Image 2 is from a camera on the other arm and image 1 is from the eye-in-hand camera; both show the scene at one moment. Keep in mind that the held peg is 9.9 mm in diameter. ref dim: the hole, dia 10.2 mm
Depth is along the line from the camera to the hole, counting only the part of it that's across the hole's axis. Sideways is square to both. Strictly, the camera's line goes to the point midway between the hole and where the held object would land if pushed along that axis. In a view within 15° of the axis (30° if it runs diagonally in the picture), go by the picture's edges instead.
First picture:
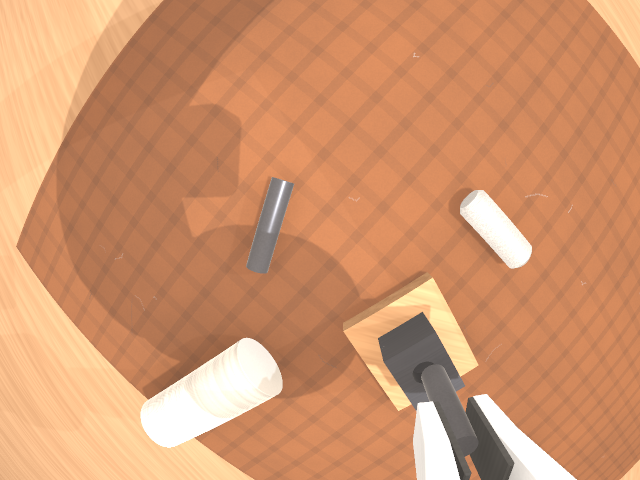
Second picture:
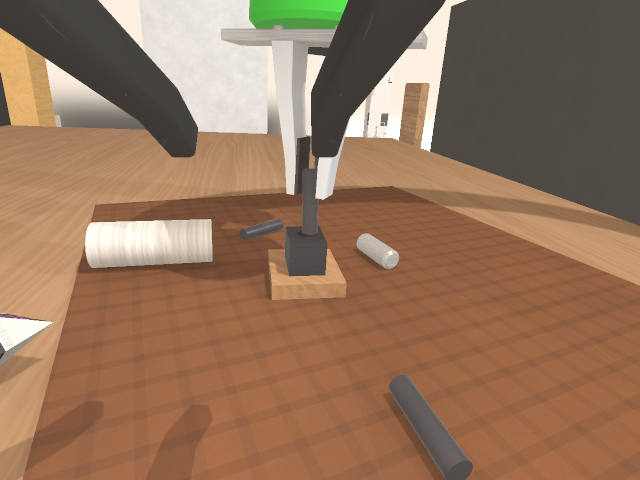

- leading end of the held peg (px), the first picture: [433, 374]
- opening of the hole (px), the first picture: [425, 372]
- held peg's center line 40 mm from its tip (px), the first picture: [462, 446]
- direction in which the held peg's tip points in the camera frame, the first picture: [0.08, -0.19, 0.98]
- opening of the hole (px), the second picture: [305, 233]
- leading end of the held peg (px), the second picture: [309, 231]
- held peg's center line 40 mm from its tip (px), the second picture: [311, 170]
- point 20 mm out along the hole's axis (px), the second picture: [306, 203]
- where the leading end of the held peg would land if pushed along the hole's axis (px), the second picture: [309, 234]
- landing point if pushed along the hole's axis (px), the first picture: [432, 372]
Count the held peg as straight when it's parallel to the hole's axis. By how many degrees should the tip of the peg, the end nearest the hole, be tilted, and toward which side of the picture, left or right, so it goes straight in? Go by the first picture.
1.6° to the left
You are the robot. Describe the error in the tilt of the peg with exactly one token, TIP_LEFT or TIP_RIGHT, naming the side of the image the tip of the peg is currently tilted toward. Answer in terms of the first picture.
TIP_RIGHT
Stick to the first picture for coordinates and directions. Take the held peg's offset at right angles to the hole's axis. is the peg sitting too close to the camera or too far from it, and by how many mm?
too far from the camera, 1 mm
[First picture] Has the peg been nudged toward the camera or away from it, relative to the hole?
Away from it
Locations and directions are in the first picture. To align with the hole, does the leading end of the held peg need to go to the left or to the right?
left
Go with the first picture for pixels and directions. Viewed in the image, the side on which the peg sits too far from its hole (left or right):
Right
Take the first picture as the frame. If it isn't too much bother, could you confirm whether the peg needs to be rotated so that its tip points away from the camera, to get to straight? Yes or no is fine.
Yes
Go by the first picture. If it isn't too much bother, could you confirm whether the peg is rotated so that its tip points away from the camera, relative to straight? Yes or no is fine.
No
